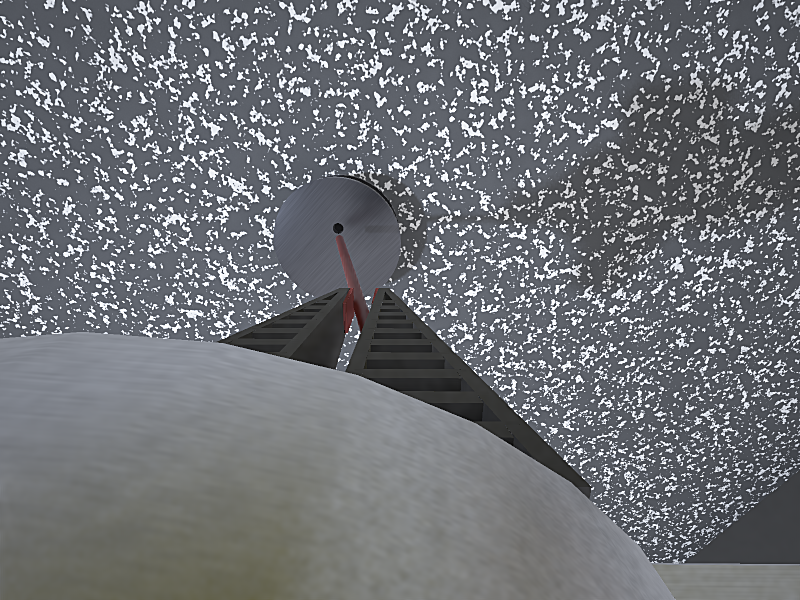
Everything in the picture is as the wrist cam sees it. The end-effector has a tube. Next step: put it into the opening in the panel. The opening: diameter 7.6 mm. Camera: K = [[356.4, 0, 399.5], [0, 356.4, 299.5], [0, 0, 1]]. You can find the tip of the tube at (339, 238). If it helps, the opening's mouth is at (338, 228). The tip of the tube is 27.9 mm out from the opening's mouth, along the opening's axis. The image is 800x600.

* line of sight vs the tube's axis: 14°
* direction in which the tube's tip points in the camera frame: [-0.22, -0.39, 0.90]
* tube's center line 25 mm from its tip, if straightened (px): (334, 248)

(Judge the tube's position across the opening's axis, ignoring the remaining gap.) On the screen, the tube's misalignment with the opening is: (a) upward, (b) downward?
(b) downward

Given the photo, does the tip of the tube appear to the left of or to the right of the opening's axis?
right

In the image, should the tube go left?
Yes
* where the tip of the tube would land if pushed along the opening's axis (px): (344, 230)
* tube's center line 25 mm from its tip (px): (342, 249)

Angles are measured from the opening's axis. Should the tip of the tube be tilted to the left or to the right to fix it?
The tip should be tilted to the right.

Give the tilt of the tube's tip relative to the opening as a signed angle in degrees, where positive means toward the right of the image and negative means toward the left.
-11°
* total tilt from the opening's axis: 11°
